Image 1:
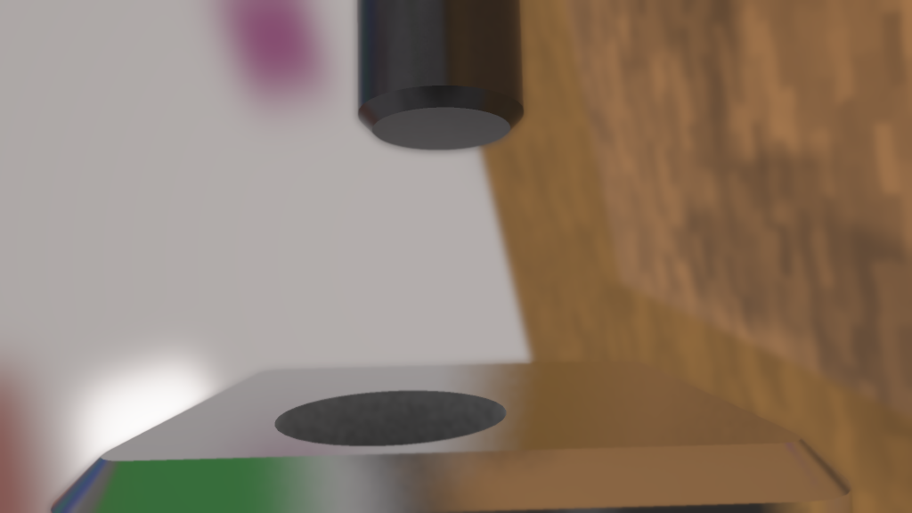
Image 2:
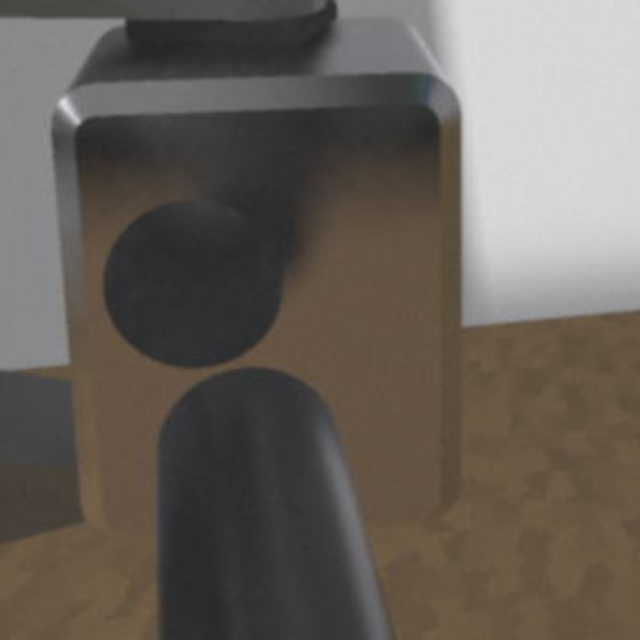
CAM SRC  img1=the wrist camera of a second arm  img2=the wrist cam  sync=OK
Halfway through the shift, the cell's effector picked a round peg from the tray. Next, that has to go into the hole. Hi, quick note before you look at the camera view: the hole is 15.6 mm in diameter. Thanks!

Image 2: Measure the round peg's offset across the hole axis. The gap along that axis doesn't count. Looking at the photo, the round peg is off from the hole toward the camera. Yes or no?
No
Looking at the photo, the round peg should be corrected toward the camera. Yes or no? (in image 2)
Yes
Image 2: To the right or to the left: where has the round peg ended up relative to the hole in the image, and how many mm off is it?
To the right, 5.0 mm
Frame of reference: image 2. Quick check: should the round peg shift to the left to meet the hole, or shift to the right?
It should shift to the left.
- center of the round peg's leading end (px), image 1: (441, 131)
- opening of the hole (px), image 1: (392, 413)
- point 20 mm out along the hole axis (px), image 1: (386, 123)
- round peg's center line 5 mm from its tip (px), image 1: (440, 69)
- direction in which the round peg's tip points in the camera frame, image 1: [0.02, 0.99, -0.11]
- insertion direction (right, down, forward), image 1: [0.02, 1.00, -0.03]
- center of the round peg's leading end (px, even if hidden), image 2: (247, 443)
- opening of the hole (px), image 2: (193, 285)
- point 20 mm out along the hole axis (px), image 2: (179, 395)
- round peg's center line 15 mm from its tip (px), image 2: (265, 569)
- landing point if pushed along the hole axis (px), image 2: (249, 323)
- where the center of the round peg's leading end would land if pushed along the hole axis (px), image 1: (447, 397)
